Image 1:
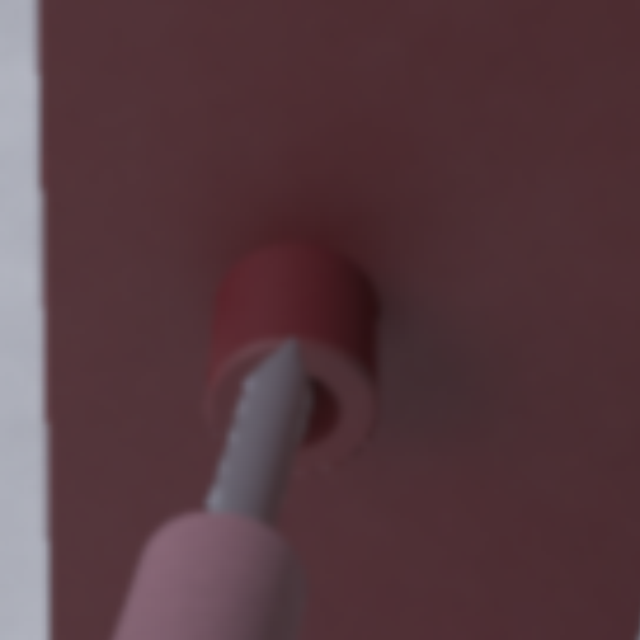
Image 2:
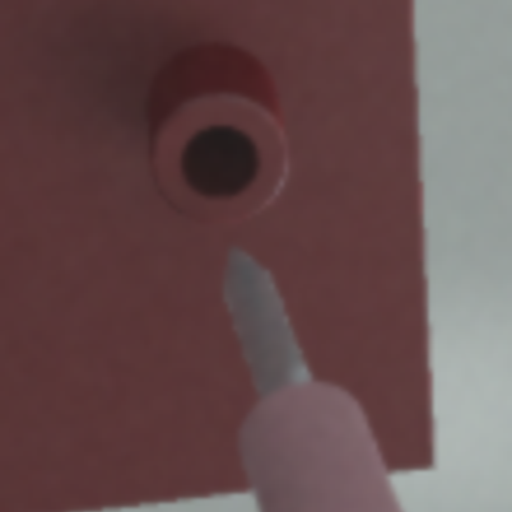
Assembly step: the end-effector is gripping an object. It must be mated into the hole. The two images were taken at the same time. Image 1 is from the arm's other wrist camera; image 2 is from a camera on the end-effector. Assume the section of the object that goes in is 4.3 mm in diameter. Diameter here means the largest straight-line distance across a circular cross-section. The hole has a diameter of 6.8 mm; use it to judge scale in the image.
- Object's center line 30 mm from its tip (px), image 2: (311, 460)
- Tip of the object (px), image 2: (233, 247)
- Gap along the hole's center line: 1.9 mm
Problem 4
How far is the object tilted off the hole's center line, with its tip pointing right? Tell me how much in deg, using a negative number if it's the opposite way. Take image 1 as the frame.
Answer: 7
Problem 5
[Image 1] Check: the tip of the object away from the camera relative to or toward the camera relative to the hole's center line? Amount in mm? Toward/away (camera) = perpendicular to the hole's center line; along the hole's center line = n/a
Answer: Toward, 7.3 mm
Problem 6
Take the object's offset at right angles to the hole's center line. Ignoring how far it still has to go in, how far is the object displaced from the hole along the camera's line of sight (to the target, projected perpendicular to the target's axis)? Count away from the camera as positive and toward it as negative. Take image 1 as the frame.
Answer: -7.3 mm
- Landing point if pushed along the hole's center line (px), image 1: (294, 326)
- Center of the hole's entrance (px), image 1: (291, 411)
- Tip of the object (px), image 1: (293, 342)
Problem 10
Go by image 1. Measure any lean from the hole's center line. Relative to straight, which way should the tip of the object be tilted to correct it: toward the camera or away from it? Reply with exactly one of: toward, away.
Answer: toward
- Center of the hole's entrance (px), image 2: (219, 162)
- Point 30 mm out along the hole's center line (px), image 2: (242, 344)
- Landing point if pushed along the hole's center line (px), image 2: (232, 237)
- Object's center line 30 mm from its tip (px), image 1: (213, 615)
